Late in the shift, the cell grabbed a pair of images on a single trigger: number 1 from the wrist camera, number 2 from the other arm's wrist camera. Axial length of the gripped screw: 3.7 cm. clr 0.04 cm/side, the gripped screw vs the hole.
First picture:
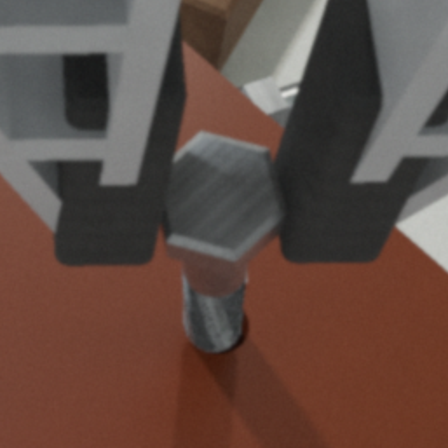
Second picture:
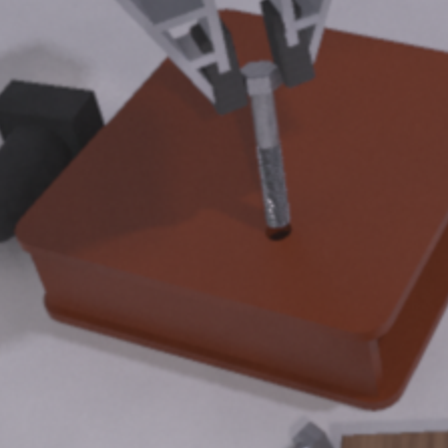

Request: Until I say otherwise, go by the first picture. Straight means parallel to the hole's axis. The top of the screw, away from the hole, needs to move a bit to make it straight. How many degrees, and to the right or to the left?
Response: 3° to the right

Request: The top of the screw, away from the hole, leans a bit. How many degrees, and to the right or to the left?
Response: 3° to the left

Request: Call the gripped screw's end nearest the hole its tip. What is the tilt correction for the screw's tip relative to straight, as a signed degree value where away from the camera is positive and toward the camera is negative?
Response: -15°

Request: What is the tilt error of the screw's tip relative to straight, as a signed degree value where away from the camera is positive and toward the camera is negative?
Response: +15°

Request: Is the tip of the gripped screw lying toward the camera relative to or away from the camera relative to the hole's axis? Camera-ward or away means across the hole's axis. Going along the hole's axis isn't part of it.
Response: Toward

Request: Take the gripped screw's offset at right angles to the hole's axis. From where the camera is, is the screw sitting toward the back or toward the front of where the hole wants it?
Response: front
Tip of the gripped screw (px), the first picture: (212, 325)
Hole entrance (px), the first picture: (216, 324)
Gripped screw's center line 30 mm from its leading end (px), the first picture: (216, 224)
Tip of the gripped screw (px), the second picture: (278, 221)
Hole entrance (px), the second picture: (278, 230)
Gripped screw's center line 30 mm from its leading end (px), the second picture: (262, 97)
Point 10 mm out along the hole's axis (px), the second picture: (271, 198)
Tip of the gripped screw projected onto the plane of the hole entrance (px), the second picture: (279, 227)
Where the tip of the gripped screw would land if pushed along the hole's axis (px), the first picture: (210, 334)
